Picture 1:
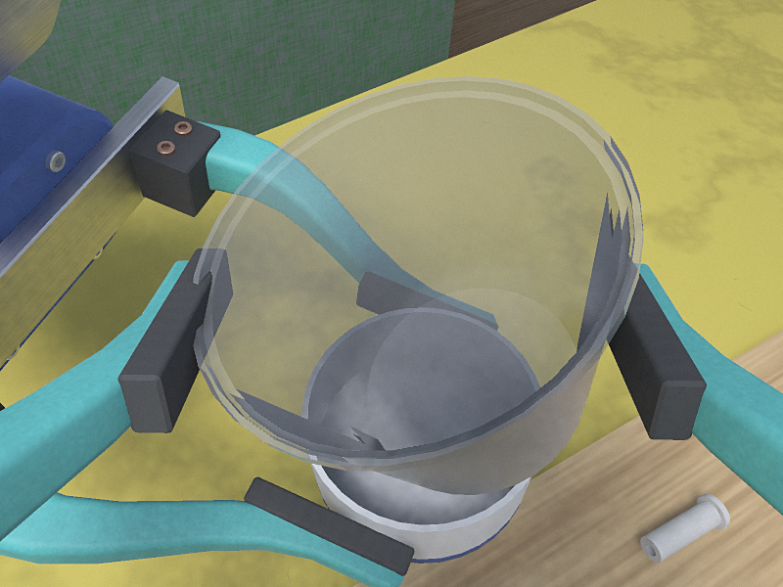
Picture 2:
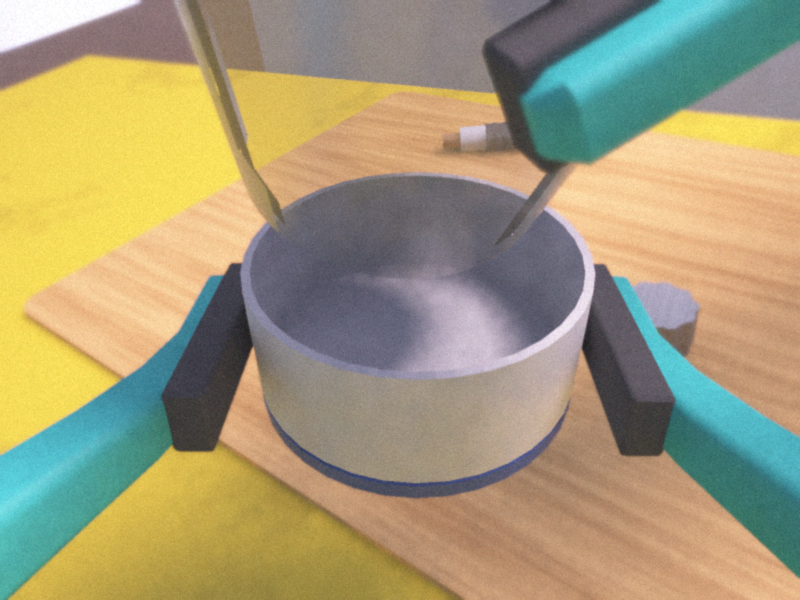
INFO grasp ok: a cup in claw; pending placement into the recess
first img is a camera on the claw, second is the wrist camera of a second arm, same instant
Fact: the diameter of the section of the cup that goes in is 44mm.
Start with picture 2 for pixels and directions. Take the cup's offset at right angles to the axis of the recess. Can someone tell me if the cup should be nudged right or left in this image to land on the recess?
It should be nudged right.

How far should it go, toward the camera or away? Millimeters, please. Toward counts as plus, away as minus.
+8.3 mm

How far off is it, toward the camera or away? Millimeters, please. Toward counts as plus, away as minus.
-8.3 mm

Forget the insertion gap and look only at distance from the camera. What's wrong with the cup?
Too far from the camera.

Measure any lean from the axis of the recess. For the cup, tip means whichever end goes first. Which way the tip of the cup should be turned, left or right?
It should be turned to the right.

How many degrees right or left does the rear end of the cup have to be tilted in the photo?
8° left.

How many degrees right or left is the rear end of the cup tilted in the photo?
8° right.

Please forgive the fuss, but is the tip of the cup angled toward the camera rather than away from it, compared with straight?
No

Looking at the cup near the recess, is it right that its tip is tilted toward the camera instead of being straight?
No

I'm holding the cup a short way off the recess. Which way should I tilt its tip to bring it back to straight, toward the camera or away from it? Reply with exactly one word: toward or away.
toward
